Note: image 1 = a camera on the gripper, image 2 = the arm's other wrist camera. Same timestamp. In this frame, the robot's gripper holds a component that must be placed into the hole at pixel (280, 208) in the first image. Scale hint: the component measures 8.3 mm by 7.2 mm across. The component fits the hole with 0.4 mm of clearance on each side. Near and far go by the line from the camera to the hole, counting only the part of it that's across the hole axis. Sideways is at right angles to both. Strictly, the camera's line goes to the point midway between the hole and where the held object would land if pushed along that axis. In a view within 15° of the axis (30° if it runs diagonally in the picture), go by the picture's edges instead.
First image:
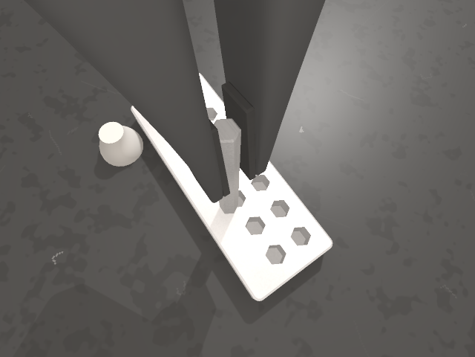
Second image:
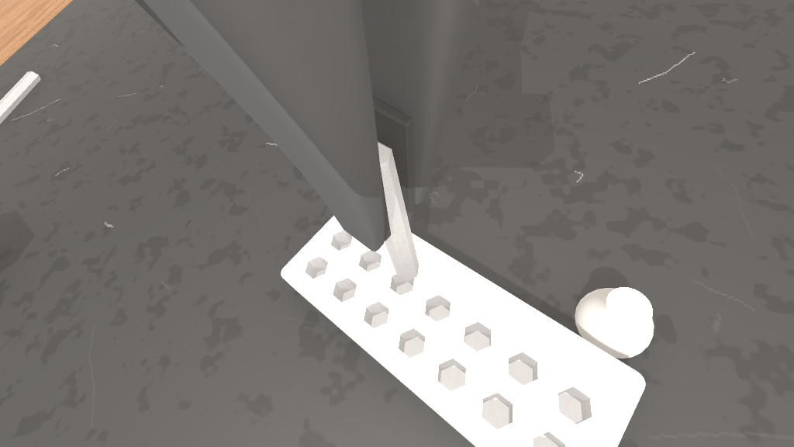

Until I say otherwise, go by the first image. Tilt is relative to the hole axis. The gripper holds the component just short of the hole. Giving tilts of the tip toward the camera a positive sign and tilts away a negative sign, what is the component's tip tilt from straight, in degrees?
+2.6°
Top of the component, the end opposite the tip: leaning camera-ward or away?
Away
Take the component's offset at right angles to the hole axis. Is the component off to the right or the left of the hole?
It's off to the left.
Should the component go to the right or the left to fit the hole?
It should go to the right.
